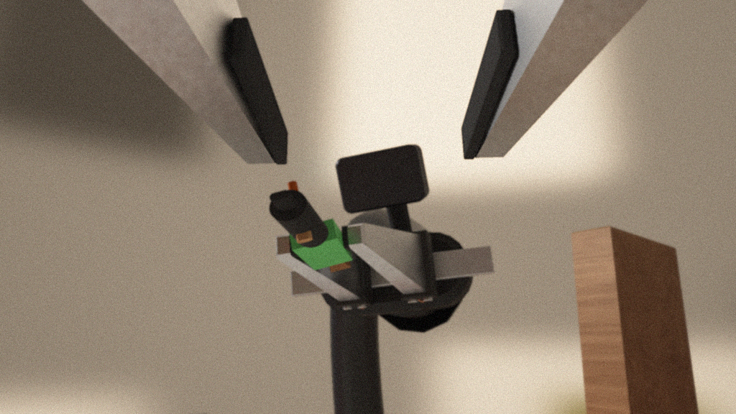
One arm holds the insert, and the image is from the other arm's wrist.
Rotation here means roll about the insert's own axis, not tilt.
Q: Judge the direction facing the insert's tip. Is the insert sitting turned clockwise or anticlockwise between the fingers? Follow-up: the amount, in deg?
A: anticlockwise, 10°
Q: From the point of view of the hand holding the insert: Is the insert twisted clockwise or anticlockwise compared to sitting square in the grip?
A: clockwise
